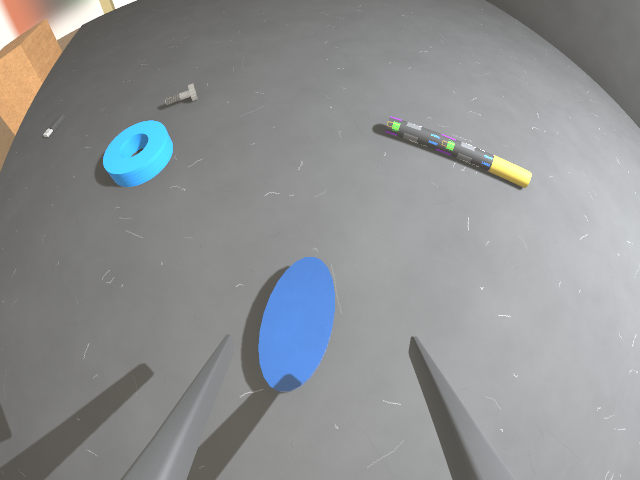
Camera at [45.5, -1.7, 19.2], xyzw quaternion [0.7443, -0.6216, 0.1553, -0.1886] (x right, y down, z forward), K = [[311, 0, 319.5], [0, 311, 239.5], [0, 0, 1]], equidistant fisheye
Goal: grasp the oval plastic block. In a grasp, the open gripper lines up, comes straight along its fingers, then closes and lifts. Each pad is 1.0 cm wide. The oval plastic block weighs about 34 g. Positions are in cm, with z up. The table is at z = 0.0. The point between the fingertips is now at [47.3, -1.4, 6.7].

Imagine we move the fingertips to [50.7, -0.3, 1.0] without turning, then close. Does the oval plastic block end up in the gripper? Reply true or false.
true

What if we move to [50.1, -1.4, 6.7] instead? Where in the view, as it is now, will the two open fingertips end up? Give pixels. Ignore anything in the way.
[250, 280] and [414, 281]
